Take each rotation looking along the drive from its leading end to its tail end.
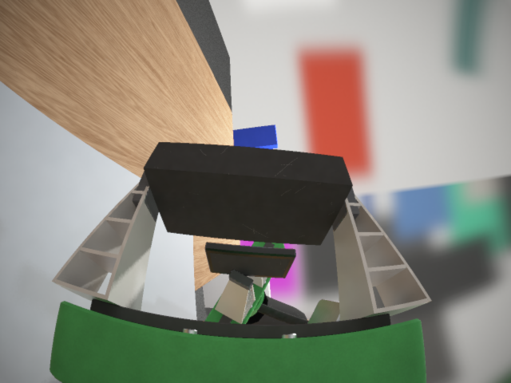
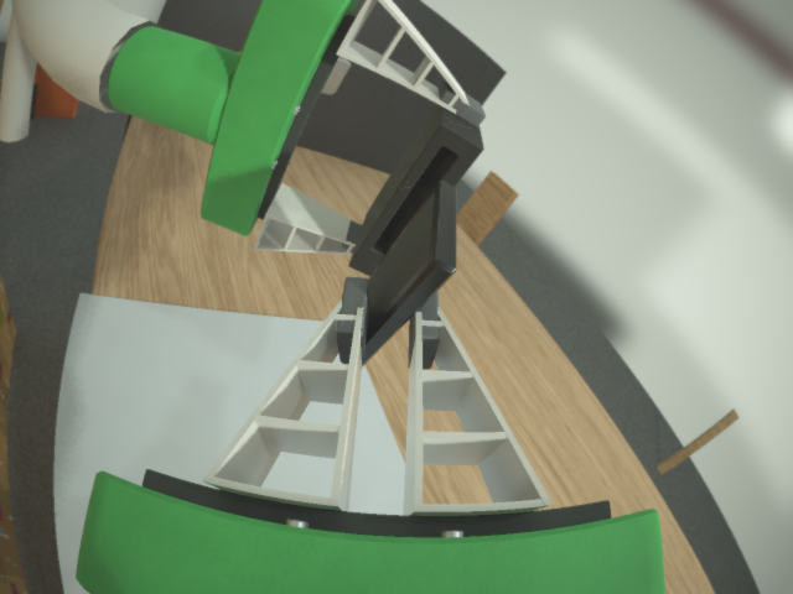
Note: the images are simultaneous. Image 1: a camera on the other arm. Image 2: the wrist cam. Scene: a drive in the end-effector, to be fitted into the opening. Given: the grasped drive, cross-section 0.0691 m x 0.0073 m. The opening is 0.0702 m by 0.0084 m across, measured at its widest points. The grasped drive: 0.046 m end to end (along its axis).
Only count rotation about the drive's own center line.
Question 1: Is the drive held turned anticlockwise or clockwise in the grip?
Anticlockwise
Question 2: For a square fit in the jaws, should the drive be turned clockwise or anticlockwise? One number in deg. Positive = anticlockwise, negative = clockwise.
-24.8
